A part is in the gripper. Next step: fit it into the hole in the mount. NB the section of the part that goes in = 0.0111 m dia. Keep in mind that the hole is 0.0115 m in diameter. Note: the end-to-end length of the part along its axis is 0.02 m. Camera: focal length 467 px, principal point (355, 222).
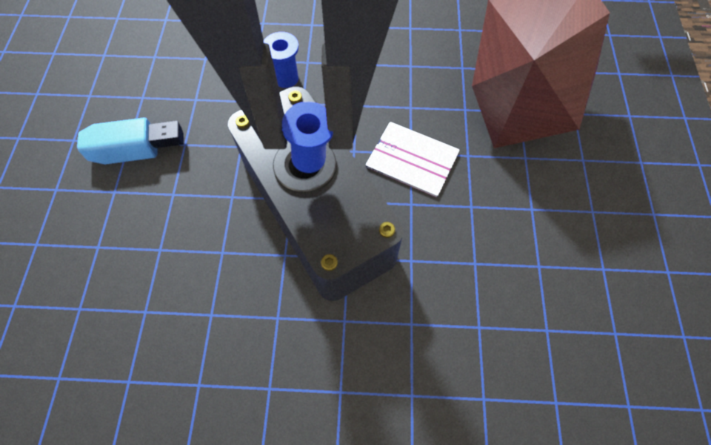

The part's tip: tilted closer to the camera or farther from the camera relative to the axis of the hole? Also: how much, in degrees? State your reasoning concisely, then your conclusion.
Tip at (308, 157)
10 mm back along its center line: (308, 141)
If it were straight, that would be at (305, 139)
The difference has a component of 2.1 px closer to the camera
At about 2.7 px/mm, that's 2.1 / 2.7 = 0.8 mm
Its tail end leans asin(0.8 / 10) = 5° that way, so its tip points farther from the camera
Final answer: Farther, 5°

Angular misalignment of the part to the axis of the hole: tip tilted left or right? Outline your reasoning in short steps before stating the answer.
Tip at (308, 157)
10 mm back along its center line: (308, 141)
If it were straight, that would be at (305, 139)
The difference has a component of 2.4 px right
At about 3.25 px/mm, that's 2.4 / 3.25 = 0.7 mm
Its tail end leans asin(0.7 / 10) = 4° that way, so its tip points left
Final answer: Left

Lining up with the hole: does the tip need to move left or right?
Left

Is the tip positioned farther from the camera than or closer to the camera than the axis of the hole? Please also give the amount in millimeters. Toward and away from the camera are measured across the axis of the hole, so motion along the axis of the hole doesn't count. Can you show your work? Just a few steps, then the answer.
Tip at (308, 157), hole at (304, 163)
Gap along the axis ≈ 9.4 mm
Pushed straight in, it lands at (311, 172)
Its miss has a component of 10.3 px closer to the camera
Scale that way ≈ 2.46 px/mm
Offset = 10.3 / 2.46 = 4.2 mm
Final answer: Closer, 4.2 mm

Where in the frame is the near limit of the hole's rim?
(306, 176)

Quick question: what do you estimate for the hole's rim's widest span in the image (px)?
33 px

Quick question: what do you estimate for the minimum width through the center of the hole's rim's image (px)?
28 px

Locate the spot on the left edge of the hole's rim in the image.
(288, 165)

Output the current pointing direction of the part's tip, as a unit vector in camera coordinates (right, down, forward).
[-0.09, 0.36, 0.93]

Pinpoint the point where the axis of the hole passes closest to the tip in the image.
(301, 147)
